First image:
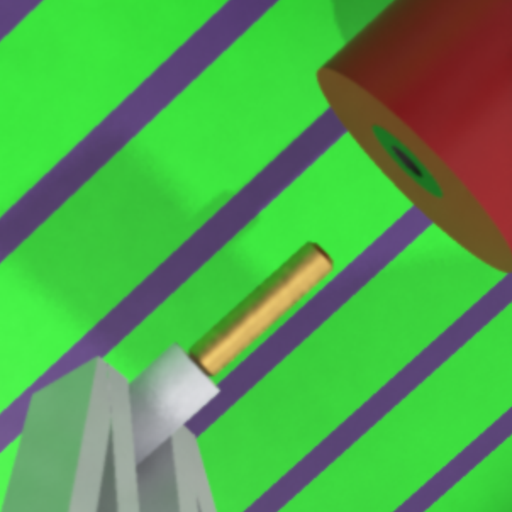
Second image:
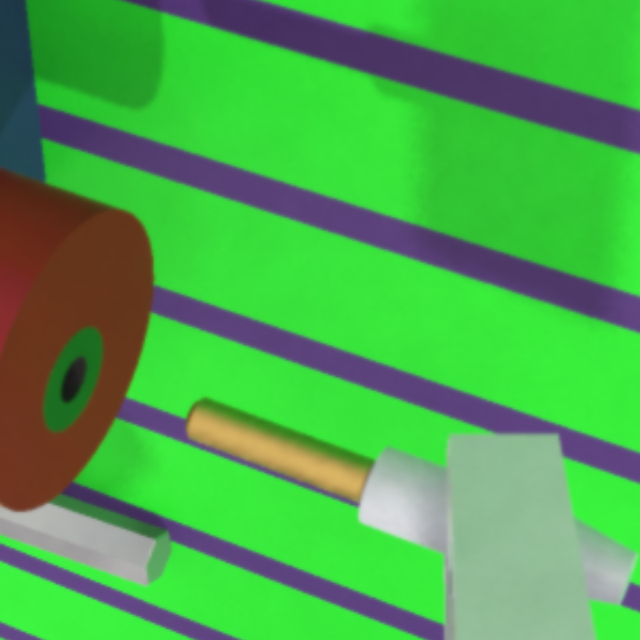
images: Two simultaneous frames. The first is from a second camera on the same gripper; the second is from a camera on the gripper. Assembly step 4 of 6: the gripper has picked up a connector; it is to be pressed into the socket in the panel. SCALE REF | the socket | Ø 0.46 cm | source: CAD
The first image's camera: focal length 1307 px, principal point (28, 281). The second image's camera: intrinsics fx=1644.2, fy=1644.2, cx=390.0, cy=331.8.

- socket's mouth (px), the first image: (407, 161)
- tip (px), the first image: (324, 251)
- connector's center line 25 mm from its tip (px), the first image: (148, 409)
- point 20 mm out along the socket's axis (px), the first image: (263, 290)
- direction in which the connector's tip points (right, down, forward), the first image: [0.73, -0.68, -0.09]
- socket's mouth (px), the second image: (73, 379)
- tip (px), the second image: (192, 415)
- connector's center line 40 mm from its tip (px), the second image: (615, 574)
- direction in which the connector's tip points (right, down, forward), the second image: [-0.92, -0.32, 0.24]
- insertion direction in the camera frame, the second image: [-0.92, -0.32, 0.24]
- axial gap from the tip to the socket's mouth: 12.6 mm
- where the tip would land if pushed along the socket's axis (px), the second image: (71, 370)
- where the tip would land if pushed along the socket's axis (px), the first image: (414, 170)
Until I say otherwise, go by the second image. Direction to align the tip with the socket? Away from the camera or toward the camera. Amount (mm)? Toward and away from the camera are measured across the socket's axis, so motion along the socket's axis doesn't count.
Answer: away, 1.2 mm
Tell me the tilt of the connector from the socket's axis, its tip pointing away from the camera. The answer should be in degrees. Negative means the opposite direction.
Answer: 0
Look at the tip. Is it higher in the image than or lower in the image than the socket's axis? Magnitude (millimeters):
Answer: higher, 0.7 mm
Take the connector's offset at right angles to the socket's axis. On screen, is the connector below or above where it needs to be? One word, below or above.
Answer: above
